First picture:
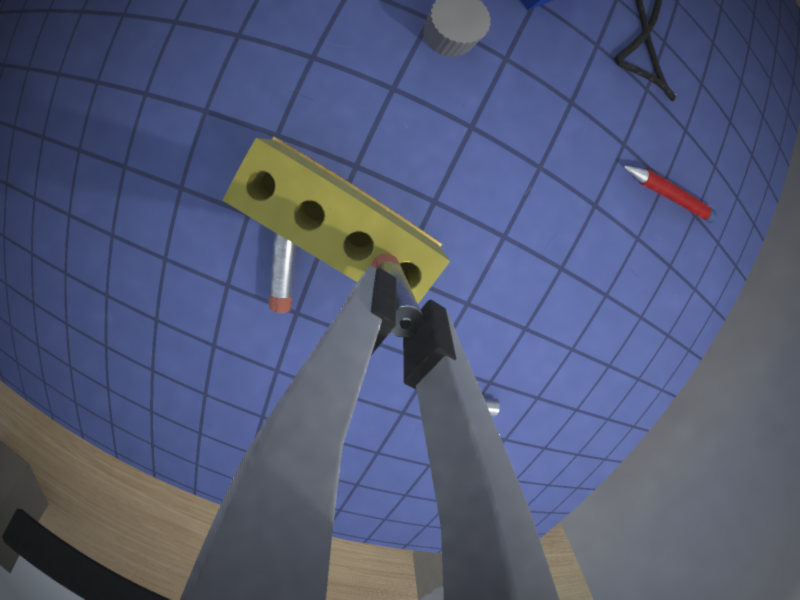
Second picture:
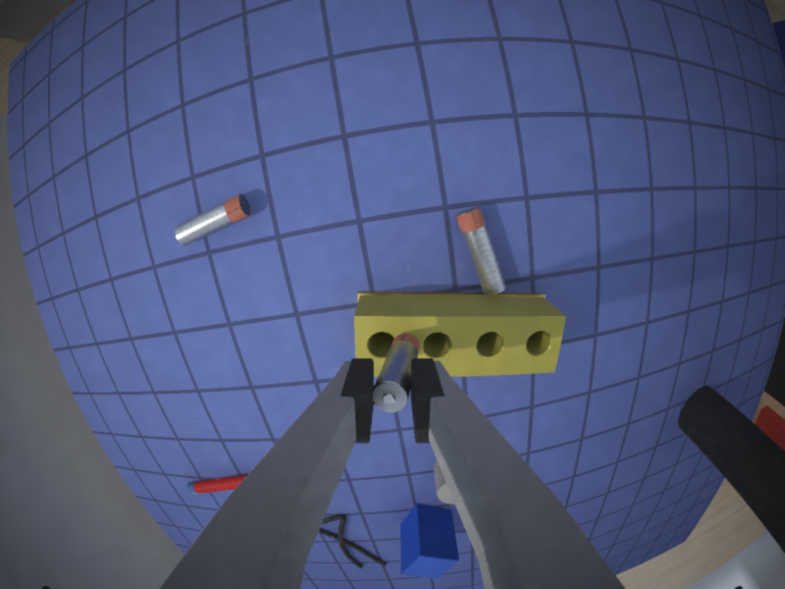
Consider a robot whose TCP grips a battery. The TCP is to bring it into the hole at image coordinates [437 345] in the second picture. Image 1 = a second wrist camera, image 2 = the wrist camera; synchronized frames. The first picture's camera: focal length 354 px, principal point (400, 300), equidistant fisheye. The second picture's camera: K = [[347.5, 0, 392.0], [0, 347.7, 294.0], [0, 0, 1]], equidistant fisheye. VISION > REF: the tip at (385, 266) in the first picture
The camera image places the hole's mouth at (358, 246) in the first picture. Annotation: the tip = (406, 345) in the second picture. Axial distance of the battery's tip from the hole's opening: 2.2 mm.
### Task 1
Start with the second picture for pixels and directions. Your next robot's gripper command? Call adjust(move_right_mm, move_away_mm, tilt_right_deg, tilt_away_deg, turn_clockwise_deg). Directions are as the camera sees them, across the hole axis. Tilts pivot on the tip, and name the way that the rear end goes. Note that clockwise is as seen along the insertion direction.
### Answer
adjust(15.8, 4.0, 9, 4, 0)
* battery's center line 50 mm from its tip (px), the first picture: (405, 322)
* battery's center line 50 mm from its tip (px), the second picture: (389, 397)
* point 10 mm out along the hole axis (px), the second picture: (439, 354)
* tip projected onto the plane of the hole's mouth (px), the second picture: (406, 343)
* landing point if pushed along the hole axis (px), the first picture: (384, 265)
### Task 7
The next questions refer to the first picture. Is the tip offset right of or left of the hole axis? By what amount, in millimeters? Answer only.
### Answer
right, 13.1 mm
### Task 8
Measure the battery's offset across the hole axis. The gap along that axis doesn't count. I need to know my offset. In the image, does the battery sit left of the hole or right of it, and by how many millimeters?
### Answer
Right of it, 13.1 mm
